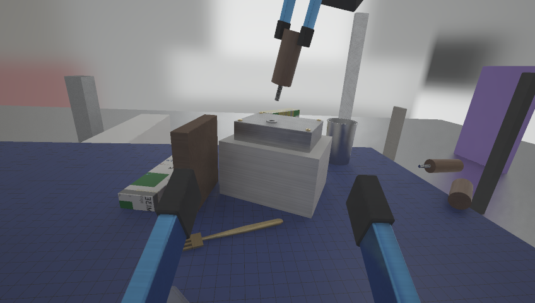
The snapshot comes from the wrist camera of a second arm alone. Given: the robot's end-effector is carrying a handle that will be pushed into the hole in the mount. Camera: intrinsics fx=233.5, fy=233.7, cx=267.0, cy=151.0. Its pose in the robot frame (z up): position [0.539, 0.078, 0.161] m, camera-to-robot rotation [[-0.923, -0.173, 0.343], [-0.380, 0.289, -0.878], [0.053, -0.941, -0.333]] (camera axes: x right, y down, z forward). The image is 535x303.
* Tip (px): (276, 100)
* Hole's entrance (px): (271, 120)
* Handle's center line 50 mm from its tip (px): (287, 59)
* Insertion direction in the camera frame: [-0.05, 0.94, 0.33]
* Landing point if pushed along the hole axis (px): (275, 119)
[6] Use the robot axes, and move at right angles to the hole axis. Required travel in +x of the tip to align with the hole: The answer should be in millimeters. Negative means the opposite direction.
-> 1.1
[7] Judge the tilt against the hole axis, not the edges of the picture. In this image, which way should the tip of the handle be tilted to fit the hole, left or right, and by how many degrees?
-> Right, 11 degrees
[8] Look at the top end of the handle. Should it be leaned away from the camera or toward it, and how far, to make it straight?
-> Away from the camera, 8 degrees
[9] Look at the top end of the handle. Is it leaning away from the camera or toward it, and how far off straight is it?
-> Toward the camera, 8 degrees
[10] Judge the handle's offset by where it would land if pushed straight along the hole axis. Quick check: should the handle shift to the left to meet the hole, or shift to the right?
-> It should shift to the left.
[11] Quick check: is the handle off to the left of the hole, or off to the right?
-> It's off to the right.
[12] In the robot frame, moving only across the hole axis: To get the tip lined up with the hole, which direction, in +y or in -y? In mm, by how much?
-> Unclear from this view: probably between 3.0 mm +y and 16.0 mm +y. I'd look again from closer, or from another side.
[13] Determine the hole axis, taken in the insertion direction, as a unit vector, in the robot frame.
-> [0.00, 0.00, -1.00]
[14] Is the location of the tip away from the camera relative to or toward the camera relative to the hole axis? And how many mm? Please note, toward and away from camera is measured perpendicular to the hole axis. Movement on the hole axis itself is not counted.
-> Unclear from this view: somewhere between 12.0 mm toward and 13.0 mm away. A closer look or another angle would help.
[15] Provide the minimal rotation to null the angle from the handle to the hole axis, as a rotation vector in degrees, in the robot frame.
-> [4, 13, 0]
